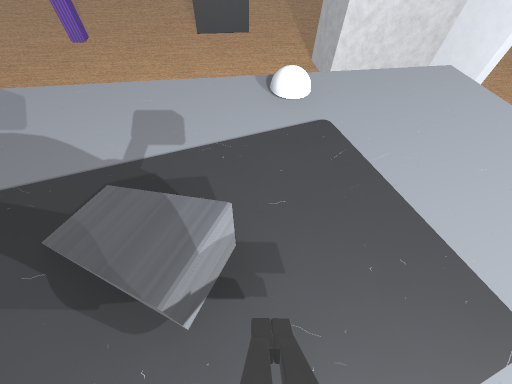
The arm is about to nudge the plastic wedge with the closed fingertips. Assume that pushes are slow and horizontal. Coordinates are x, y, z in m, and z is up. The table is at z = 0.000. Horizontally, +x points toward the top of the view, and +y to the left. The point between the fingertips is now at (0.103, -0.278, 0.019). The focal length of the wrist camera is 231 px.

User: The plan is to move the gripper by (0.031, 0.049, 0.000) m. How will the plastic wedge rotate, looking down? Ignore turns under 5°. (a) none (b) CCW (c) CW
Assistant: a
